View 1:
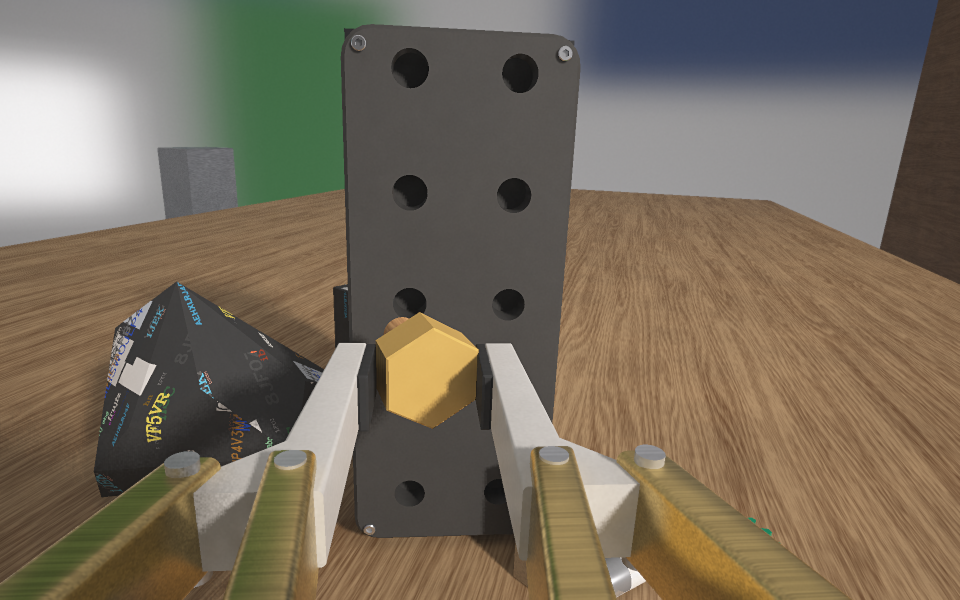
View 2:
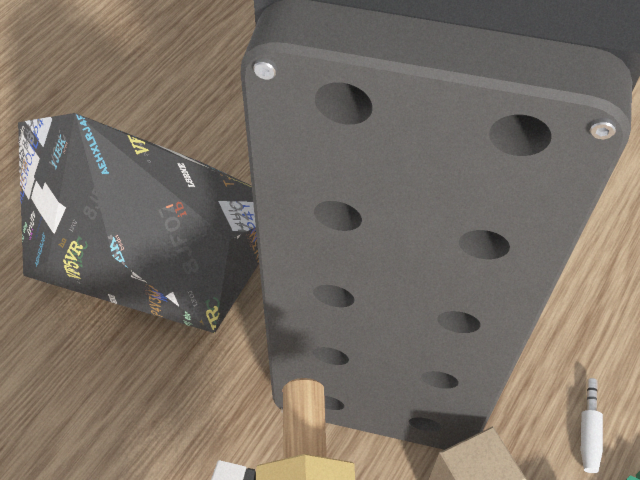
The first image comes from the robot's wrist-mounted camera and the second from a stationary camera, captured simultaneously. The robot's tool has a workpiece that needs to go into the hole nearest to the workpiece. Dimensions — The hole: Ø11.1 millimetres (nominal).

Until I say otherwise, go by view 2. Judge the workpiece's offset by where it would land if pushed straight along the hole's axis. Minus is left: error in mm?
-1.8 mm

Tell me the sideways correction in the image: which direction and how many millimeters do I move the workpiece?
Right, 1.8 mm

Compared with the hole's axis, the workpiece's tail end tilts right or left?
Right

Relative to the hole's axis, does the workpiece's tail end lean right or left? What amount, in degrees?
15 deg right

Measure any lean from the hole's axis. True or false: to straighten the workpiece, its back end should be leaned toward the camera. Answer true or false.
false

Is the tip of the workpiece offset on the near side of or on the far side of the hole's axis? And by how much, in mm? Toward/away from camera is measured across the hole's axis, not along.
1.2 mm to the far side
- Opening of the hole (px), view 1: (409, 304)
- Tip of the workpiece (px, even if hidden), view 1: (400, 333)
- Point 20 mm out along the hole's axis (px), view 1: (407, 323)
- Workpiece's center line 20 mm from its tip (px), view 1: (417, 357)
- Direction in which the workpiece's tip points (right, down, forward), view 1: [-0.34, -0.26, 0.90]
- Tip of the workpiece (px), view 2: (303, 385)
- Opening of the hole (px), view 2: (333, 296)
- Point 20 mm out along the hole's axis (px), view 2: (316, 364)
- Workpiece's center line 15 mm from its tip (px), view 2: (304, 444)
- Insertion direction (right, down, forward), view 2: [0.23, -0.81, 0.54]
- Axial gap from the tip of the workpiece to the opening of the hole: 25.7 mm
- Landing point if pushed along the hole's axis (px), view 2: (326, 296)
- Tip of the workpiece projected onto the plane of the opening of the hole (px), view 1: (404, 306)

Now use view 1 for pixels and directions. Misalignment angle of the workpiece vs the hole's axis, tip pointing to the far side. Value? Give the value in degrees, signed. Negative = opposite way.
3
